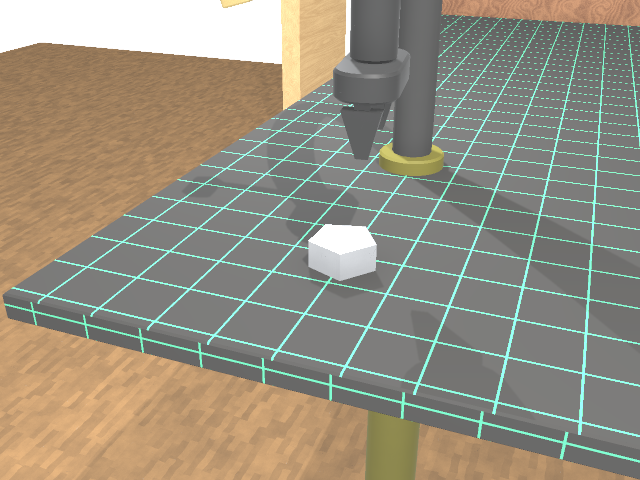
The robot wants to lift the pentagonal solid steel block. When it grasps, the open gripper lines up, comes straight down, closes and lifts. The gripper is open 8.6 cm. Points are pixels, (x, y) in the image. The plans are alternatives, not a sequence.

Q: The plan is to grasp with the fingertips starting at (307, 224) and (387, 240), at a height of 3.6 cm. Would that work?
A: No.

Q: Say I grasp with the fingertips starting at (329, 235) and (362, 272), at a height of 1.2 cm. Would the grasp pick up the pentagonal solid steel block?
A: Yes

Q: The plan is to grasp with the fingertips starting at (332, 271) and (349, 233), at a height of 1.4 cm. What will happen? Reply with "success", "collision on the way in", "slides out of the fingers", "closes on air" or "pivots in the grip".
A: success

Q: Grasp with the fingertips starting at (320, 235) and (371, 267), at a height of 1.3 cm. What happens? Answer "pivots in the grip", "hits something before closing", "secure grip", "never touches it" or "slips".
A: secure grip

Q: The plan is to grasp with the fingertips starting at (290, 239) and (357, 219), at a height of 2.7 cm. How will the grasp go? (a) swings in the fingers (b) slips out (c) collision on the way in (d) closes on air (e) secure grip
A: b

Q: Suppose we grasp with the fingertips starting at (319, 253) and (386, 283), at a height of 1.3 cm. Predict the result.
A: A finger hits the pentagonal solid steel block on the way in.

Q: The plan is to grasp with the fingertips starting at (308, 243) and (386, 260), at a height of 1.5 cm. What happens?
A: It's held firmly, and lifts cleanly.

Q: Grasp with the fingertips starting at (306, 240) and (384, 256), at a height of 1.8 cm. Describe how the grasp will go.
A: It's held firmly, and lifts cleanly.

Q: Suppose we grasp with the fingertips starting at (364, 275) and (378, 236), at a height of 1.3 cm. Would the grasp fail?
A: Yes.

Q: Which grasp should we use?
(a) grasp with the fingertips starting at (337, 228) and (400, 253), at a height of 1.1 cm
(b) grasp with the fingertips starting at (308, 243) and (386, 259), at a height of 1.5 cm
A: (b)
